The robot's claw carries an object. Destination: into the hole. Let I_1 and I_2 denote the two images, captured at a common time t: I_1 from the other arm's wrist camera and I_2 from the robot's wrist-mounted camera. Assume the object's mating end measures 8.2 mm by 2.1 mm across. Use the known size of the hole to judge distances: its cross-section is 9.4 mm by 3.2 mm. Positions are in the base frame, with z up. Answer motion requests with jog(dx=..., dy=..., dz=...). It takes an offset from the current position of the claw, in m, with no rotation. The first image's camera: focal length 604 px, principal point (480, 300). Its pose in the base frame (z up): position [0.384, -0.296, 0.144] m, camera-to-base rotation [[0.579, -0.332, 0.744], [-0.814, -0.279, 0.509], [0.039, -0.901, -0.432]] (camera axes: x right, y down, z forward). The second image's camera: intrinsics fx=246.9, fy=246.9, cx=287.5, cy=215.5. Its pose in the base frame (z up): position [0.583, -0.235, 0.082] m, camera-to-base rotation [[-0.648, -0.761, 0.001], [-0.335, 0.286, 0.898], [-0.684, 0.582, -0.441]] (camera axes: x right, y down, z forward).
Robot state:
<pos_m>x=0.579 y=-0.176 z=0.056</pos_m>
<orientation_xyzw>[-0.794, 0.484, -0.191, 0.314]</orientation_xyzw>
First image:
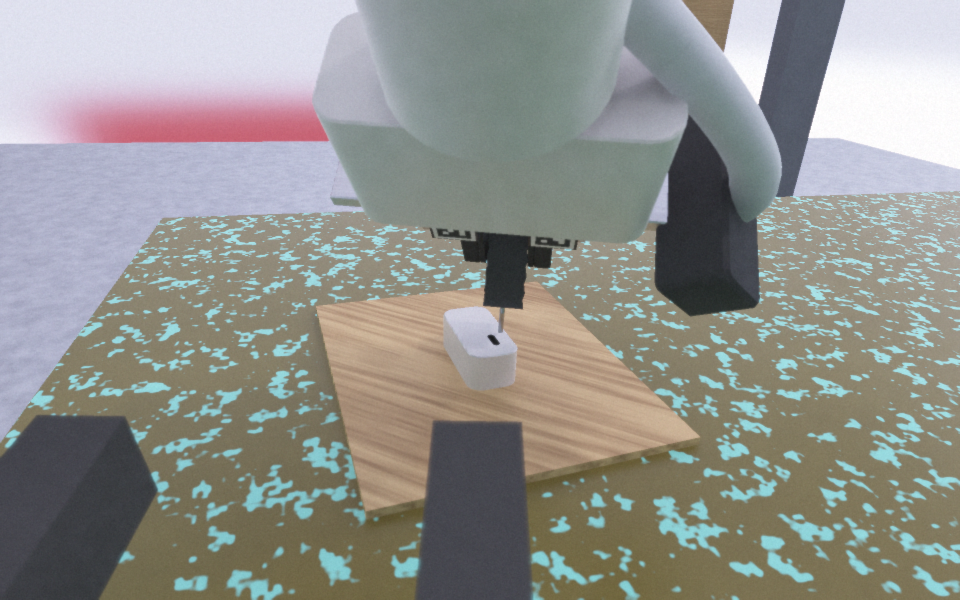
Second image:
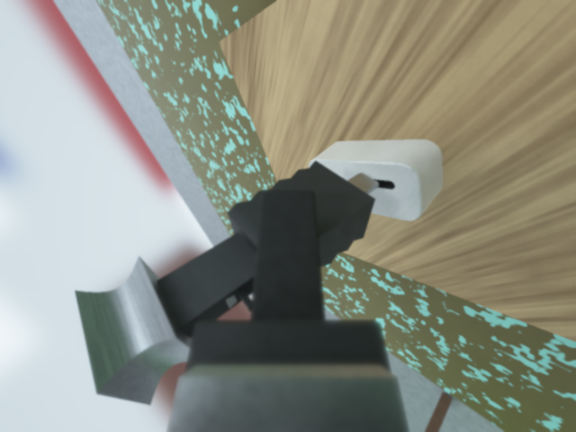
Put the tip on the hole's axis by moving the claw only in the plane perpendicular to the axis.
jog(dx=-0.004, dy=0.001, dz=0.000)
